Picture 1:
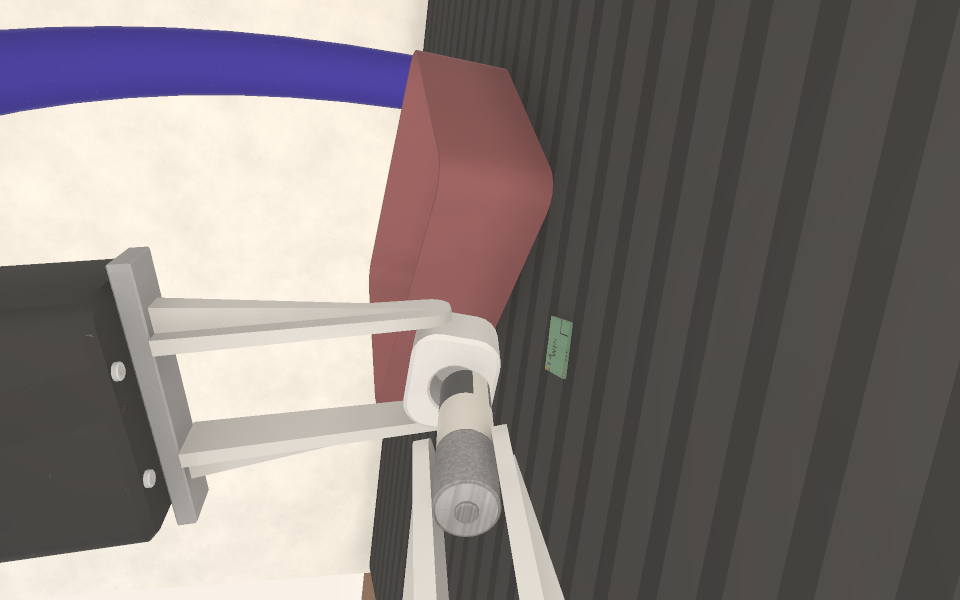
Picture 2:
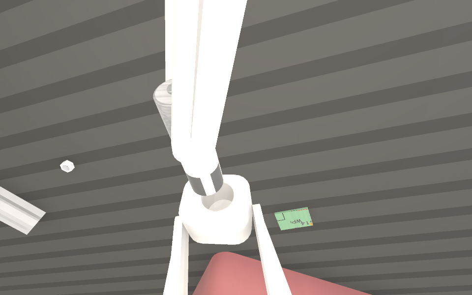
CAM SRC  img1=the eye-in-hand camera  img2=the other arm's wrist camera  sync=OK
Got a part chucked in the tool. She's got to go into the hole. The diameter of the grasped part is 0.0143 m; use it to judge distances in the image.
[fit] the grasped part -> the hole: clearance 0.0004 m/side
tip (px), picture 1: (465, 391)
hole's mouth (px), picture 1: (454, 390)
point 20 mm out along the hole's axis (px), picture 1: (453, 427)
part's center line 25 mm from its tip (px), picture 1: (465, 441)
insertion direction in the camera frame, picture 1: [-0.02, -0.35, 0.94]
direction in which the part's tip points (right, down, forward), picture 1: [-0.03, -0.34, 0.94]
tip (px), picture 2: (207, 182)
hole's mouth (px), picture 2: (217, 194)
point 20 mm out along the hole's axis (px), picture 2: (208, 168)
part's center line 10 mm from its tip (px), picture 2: (202, 168)
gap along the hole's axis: 6.3 mm
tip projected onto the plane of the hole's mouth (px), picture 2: (210, 190)
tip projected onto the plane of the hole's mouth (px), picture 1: (465, 381)

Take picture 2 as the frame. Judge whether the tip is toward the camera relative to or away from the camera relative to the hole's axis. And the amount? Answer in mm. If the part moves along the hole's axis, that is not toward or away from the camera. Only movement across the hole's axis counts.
3.7 mm away

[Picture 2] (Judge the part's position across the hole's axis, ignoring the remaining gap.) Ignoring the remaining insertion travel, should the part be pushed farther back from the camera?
No.
